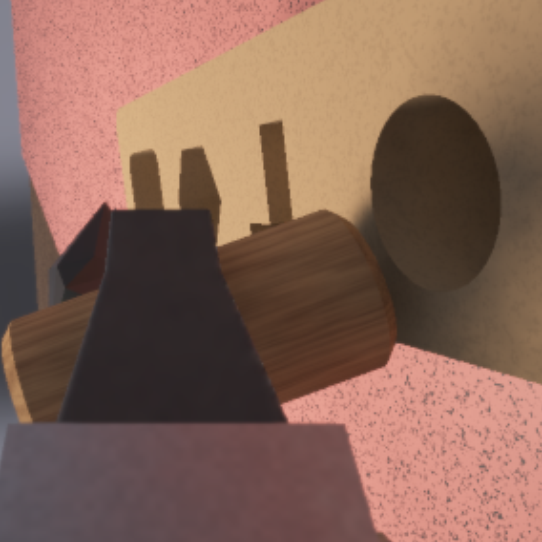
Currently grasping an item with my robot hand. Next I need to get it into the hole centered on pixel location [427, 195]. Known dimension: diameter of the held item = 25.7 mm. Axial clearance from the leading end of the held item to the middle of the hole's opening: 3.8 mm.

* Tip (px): (361, 283)
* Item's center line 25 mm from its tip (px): (208, 339)
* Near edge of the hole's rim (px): (498, 176)
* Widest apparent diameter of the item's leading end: 142 px
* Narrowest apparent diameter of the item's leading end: 42 px
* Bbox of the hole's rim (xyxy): [370, 94, 501, 291]
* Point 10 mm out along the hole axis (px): (364, 205)
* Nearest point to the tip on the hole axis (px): (403, 199)

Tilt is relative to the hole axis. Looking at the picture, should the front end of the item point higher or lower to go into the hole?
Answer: lower

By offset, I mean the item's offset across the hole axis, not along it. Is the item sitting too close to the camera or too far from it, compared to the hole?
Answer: Too far

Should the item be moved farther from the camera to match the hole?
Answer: No

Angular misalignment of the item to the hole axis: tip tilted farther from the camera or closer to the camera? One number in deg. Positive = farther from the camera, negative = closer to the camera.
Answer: -14
